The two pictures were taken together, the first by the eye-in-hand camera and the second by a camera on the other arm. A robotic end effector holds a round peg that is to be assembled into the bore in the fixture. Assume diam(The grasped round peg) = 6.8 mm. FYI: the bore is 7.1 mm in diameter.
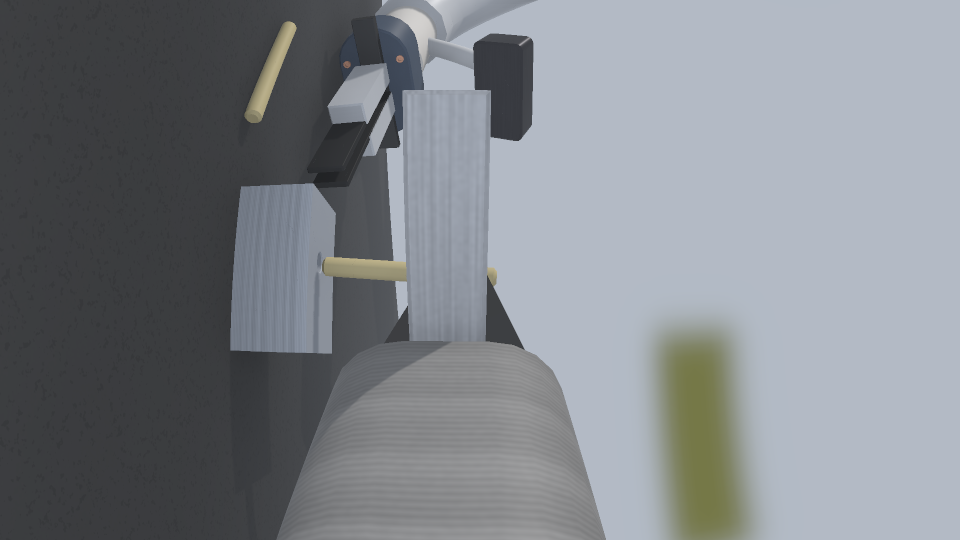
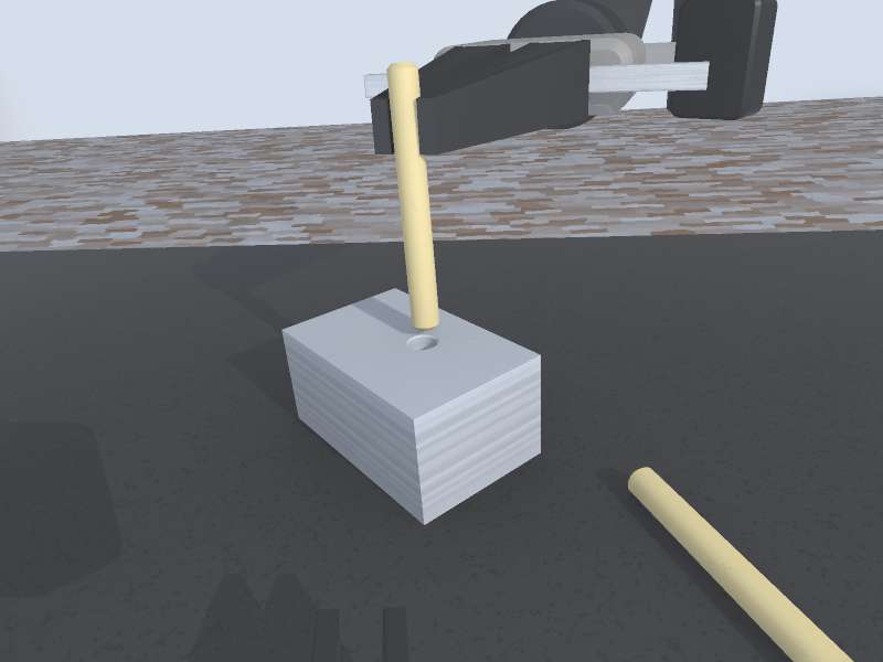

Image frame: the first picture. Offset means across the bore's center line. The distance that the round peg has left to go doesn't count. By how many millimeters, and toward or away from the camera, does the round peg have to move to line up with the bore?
3.1 mm away from the camera.
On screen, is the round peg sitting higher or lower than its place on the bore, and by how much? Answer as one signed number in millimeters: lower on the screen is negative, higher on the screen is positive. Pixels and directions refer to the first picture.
-1.3 mm
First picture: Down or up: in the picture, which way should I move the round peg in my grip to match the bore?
up
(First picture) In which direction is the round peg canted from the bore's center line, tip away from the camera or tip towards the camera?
away
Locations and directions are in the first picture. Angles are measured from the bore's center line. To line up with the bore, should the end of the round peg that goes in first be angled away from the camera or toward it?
toward
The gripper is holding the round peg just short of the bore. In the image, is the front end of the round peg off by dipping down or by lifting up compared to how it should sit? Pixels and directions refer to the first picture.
up
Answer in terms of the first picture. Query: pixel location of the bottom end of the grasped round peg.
(323, 266)
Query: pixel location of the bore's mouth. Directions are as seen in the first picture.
(319, 262)
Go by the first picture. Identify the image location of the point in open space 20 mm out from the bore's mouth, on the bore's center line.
(373, 262)
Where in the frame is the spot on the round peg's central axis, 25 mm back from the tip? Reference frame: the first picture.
(392, 270)
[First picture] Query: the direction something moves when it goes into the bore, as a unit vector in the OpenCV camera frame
[-1.00, 0.01, -0.07]
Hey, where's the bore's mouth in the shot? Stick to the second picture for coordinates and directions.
(422, 342)
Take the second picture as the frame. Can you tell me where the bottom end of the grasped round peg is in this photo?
(426, 327)
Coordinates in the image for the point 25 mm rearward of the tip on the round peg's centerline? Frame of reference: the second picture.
(416, 228)
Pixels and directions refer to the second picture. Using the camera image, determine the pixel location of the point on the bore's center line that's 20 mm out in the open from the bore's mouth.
(415, 265)
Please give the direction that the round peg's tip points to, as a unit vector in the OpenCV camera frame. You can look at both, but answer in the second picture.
[0.08, 0.93, 0.35]
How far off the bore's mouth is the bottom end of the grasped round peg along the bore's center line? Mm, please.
2.3 mm
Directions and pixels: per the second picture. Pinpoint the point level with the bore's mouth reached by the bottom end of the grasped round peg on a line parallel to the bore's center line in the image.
(426, 335)
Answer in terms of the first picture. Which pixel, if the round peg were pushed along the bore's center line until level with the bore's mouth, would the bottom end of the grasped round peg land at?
(317, 266)
